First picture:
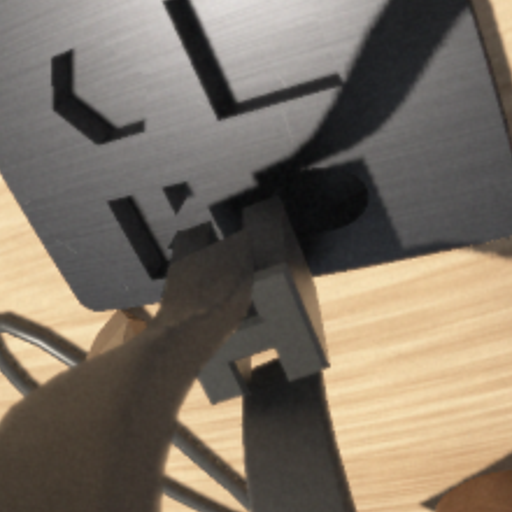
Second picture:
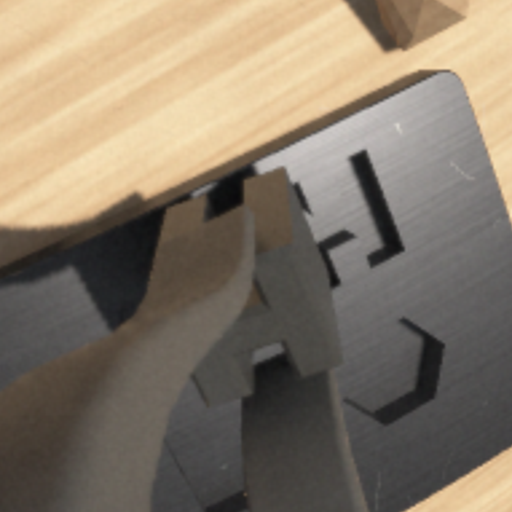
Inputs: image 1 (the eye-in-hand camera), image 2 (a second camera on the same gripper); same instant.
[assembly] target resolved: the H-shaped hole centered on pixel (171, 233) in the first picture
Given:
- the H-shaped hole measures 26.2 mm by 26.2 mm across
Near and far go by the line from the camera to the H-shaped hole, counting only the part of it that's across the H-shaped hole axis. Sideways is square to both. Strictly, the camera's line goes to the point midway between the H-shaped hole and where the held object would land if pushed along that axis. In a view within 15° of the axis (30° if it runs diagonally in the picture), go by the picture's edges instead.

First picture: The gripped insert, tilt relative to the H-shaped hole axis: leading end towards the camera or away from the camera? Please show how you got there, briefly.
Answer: Leading end at [247, 258]
30 mm back along its center line: [247, 322]
If it were straight, that would be at [211, 345]
The difference has a component of 29.9 px towards the camera
At about 3.35 px/mm, that's 29.9 / 3.35 = 8.9 mm
Its rear end leans asin(8.9 / 30) = 17° that way, so its leading end points away from the camera
Final answer: Away
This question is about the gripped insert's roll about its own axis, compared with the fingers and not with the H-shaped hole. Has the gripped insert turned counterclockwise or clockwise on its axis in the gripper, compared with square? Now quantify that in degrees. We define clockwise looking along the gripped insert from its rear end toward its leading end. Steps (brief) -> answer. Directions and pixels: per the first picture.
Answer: Across its leading end, its midline runs from [202, 273] to [292, 241]
Square in the fingers, that would run from [205, 277] to [290, 237]
So it's rolled about 6° clockwise
Final answer: 6 deg clockwise
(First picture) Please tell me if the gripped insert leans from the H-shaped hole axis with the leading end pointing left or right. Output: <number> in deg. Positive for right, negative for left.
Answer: -8
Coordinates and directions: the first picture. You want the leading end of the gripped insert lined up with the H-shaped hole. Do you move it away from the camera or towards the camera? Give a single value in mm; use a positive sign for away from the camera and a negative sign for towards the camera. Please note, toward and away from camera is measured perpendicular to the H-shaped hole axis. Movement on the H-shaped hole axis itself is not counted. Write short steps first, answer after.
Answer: The first picture: leading end at [247, 258], H-shaped hole at [171, 233]
The second picture: leading end at [248, 238], H-shaped hole at [335, 226]
Let g be the gap along the axis, d the offset away from the first picture's camera, and s the offset to the right in the first picture
s ≈ 19.4 mm
In the first picture it looks -4.0 mm out along the axis: 0.67 g + 0.74 d - 0.06 s = -4.0
In the second picture it looks 11.1 mm across the axis (down is positive): -0.99 d + 0.15 s = 11.1
Solving: g = 4.9 mm, d = -8.3 mm
Final answer: 8.3
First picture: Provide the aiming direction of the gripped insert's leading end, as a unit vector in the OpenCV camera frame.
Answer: [0.02, -0.28, 0.96]
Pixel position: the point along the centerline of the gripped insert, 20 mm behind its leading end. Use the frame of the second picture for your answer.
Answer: [248, 284]
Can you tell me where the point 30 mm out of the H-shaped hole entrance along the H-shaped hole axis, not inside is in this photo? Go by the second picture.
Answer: [391, 258]
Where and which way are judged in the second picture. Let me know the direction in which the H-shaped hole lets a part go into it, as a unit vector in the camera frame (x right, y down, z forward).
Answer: [-0.22, -0.05, 0.97]
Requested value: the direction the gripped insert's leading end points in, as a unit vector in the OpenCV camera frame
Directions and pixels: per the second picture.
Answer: [0.02, -0.28, 0.96]
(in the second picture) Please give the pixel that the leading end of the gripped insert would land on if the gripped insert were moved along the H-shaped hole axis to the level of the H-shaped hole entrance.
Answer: [242, 233]
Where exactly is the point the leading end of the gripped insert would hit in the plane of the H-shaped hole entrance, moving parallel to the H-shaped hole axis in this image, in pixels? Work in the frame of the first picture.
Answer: [252, 245]
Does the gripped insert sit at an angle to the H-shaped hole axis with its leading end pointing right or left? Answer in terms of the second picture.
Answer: Right
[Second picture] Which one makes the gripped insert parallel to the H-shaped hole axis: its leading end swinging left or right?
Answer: Left
